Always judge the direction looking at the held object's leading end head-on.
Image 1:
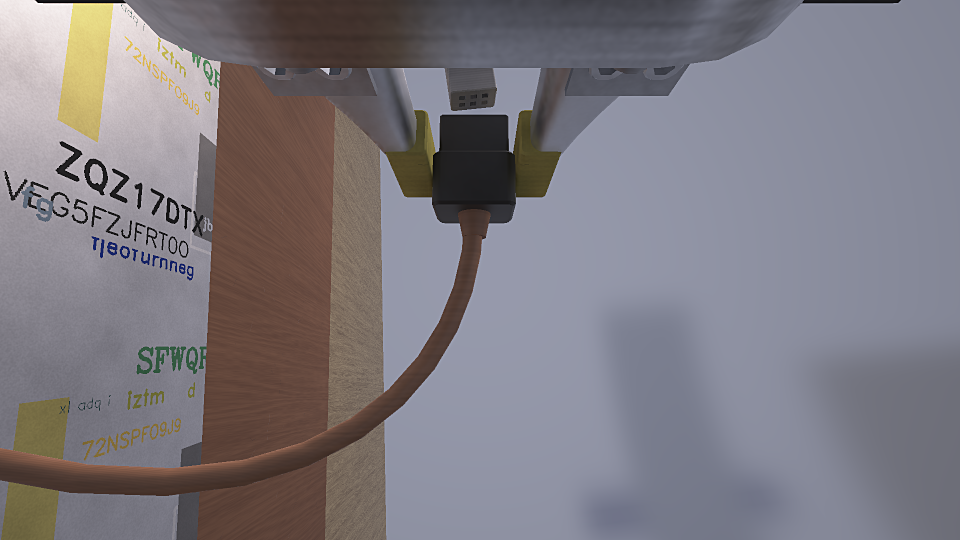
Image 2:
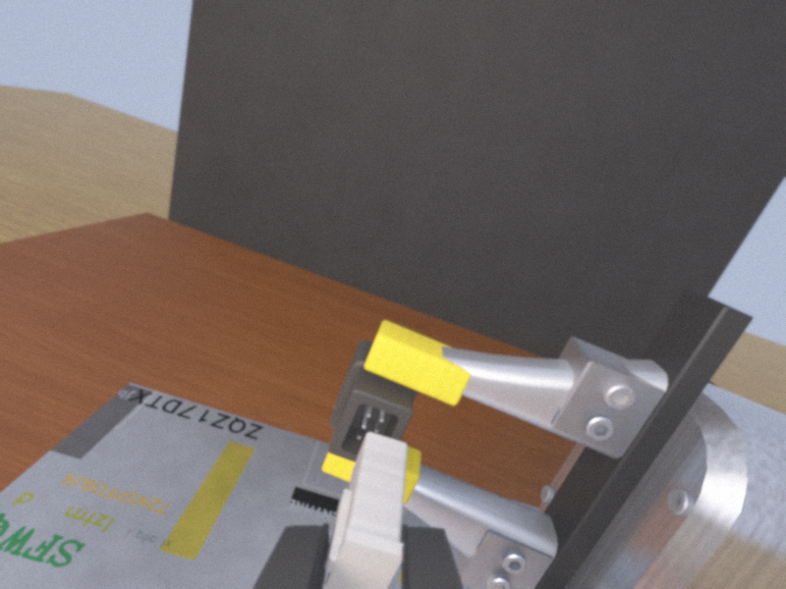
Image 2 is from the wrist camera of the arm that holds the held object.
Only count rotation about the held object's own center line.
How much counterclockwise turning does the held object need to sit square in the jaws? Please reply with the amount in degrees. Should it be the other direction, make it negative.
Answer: -17.5
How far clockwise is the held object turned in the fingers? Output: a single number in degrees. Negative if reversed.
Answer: -17.5
